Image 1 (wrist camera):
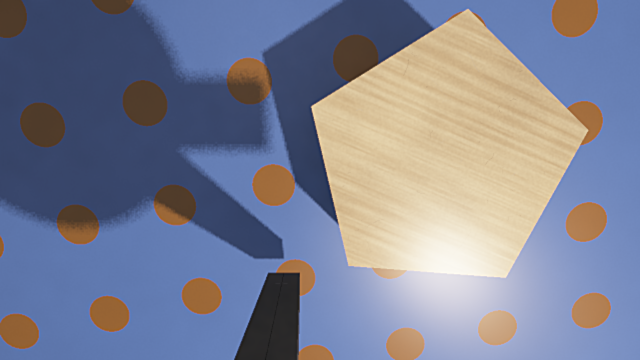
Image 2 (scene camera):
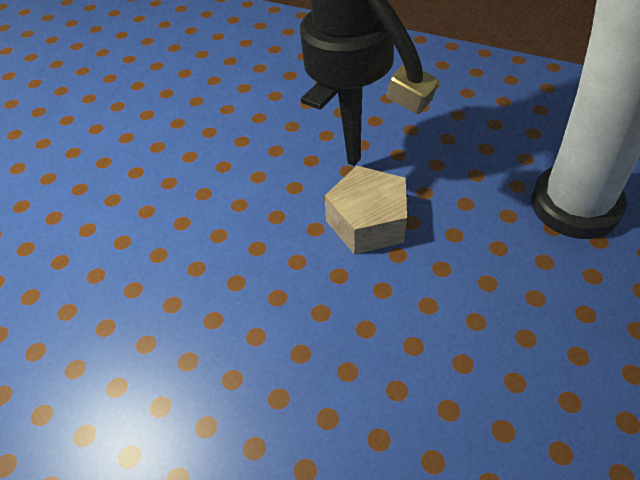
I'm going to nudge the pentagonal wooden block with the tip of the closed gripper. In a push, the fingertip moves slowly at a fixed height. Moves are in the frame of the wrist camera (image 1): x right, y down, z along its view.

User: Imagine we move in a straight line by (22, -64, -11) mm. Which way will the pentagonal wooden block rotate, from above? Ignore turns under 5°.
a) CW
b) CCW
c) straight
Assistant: a

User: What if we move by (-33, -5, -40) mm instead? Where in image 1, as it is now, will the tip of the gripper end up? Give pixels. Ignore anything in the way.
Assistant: (155, 305)

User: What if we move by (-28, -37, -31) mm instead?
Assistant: (186, 195)
